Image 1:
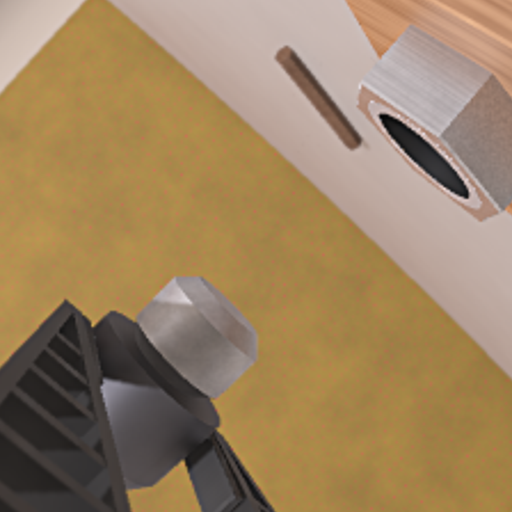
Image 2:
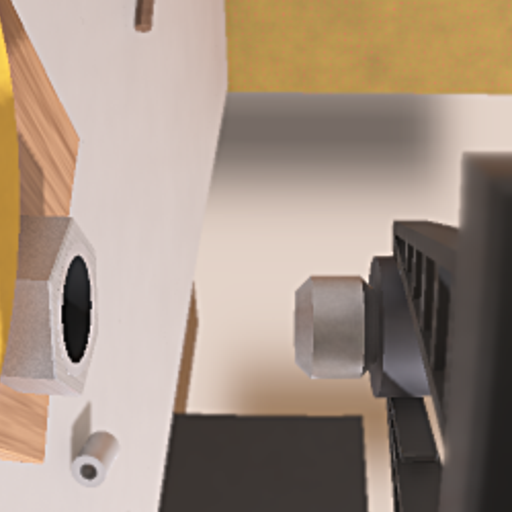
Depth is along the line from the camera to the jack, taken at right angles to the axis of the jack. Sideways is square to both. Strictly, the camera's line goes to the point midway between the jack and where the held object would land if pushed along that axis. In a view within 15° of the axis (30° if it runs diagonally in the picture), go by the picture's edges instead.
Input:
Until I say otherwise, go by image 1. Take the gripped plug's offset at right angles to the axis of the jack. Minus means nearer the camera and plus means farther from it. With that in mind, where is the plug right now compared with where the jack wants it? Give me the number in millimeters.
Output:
+3.8 mm

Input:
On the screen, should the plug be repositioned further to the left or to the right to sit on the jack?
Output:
It should be repositioned further to the right.

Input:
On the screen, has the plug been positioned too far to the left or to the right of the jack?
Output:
It has been positioned too far to the left.

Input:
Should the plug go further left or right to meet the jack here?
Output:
right
